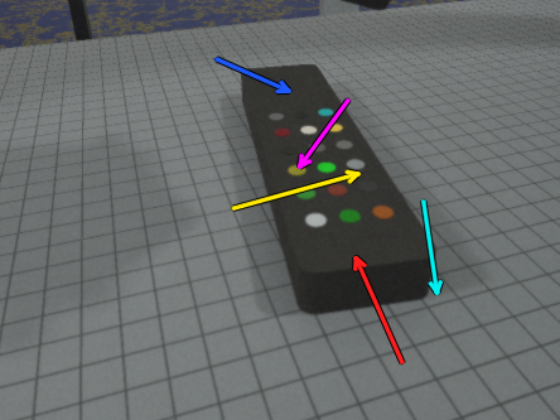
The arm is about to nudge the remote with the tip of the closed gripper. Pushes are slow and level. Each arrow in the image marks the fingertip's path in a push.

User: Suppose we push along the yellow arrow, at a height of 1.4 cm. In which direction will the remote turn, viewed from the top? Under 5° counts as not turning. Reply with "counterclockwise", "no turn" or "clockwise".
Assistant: counterclockwise
